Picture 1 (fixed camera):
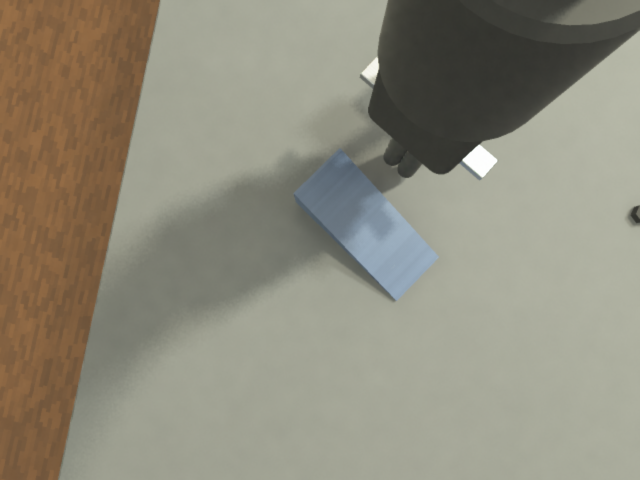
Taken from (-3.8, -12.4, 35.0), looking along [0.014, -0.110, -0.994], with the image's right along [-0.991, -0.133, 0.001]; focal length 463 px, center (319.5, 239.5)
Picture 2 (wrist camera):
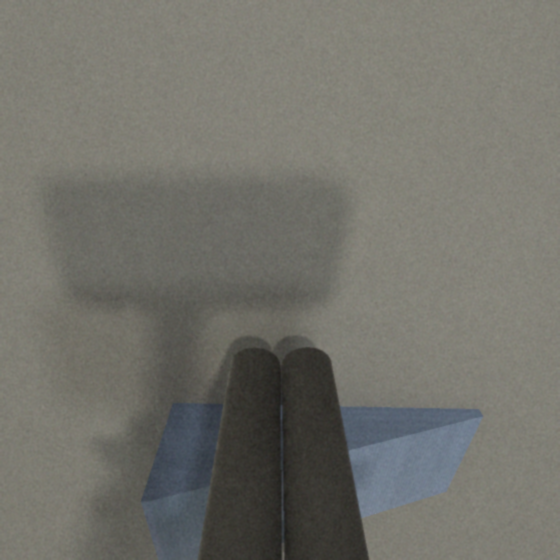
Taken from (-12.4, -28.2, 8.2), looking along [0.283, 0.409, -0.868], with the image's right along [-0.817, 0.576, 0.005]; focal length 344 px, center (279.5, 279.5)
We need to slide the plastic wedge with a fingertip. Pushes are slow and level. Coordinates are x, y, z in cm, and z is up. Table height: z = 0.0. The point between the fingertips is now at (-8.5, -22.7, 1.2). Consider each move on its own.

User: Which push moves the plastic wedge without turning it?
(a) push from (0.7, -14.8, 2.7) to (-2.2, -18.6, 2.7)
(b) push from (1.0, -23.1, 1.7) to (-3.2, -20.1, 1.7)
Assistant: (b)

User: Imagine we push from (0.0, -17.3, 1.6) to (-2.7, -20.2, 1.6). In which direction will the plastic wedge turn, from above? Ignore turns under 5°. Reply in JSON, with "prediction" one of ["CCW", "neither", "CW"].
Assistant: {"prediction": "CW"}

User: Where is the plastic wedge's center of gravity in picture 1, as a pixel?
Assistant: (353, 213)

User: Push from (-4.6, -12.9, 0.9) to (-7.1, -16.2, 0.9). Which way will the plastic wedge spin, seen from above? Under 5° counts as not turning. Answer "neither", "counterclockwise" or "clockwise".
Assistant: counterclockwise

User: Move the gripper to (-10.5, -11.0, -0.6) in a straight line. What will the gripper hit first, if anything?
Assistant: The plastic wedge

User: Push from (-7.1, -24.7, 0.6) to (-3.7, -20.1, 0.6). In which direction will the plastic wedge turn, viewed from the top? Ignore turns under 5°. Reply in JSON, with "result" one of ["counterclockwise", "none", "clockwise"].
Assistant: {"result": "counterclockwise"}

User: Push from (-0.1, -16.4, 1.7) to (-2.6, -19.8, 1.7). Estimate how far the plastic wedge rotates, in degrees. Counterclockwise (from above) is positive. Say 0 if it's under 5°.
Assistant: -20

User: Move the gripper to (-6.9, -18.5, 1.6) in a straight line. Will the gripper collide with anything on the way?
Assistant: Yes

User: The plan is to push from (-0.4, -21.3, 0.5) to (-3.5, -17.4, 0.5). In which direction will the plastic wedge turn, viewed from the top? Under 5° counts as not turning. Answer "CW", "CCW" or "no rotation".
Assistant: CCW

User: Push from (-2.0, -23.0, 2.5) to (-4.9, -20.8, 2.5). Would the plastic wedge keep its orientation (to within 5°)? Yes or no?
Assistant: No
